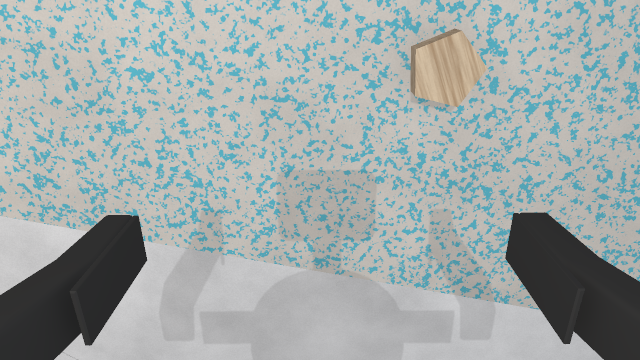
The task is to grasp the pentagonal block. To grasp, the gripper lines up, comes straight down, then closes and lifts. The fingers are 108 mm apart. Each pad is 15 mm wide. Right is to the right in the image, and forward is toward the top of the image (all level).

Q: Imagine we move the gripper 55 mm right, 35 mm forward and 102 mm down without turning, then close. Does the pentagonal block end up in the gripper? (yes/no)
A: yes

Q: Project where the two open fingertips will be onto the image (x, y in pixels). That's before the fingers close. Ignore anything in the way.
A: (326, 64) and (553, 61)

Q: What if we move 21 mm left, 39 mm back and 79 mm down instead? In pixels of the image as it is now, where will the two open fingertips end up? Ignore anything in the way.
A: (174, 224) and (390, 222)
